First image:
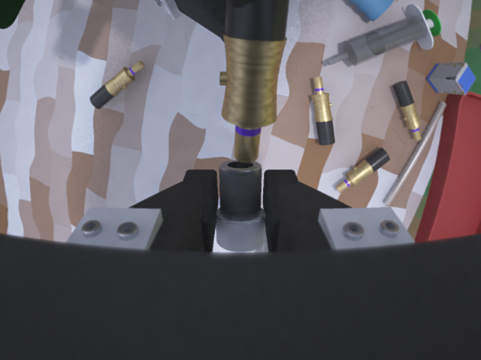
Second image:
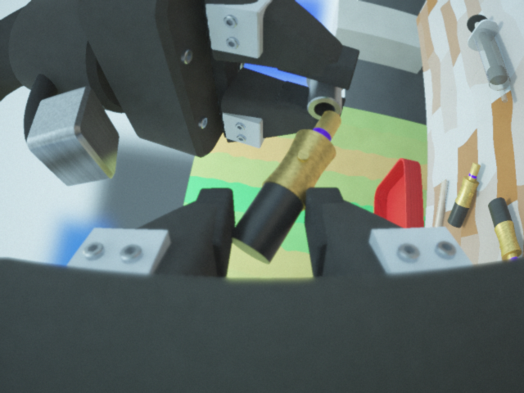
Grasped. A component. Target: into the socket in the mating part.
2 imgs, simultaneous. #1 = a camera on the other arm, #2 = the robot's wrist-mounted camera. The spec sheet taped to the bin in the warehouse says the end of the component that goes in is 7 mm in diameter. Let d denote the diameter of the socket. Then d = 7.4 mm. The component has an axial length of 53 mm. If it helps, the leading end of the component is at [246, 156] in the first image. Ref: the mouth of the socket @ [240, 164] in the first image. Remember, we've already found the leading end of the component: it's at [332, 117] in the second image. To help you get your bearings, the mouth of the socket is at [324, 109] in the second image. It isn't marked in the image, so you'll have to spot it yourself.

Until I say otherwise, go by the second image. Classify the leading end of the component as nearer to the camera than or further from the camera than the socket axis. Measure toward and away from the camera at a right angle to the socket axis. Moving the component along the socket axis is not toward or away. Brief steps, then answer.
The second image: tip at [332, 117], socket at [324, 109]
The first image: tip at [246, 156], socket at [240, 164]
Let g be the gap along the axis, d the offset away from the second image's camera, and s the offset to the right in the second image
s ≈ 3.0 mm
In the second image it looks 2.5 mm out along the axis: 0.72 g + 0.69 d - 0.01 s = 2.5
In the first image it looks 1.6 mm across the axis (right is positive): 0.99 d - 0.14 s = 1.6
Solving: g = 1.6 mm, d = 2.0 mm
Final answer: further

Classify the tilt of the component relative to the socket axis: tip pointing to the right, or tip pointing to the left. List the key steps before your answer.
Tip at [332, 117]
50 mm back along its center line: [254, 241]
If it were straight, that would be at [321, 262]
The difference has a component of 69.5 px to the left
At about 3.68 px/mm, that's 69.5 / 3.68 = 18.9 mm
Its tail end leans asin(18.9 / 50) = 22° that way, so its tip points to the right
Final answer: right
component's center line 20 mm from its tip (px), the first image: [251, 91]
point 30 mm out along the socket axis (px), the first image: [240, 55]
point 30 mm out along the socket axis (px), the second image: [318, 186]
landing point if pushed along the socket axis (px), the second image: [332, 114]
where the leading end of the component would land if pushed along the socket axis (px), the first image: [245, 161]
